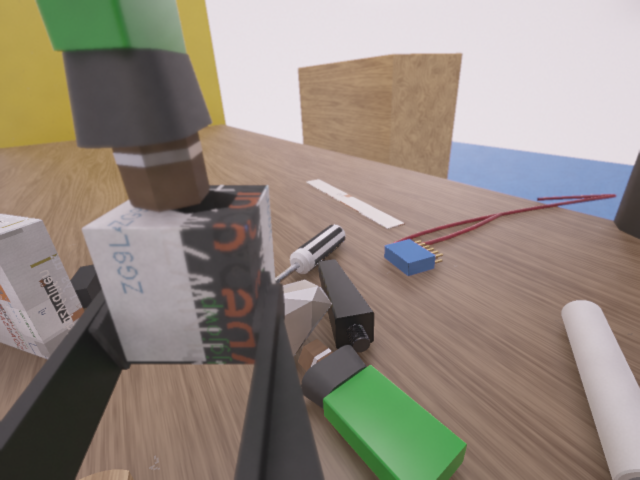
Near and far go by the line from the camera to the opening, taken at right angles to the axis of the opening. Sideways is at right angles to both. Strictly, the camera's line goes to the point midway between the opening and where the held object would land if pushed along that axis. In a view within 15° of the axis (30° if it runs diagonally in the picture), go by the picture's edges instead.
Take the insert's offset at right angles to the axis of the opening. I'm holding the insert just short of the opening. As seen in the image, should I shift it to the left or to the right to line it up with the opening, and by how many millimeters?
To the right, 5.5 mm

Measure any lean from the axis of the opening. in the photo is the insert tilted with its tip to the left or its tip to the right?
right

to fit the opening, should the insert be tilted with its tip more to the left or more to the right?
left
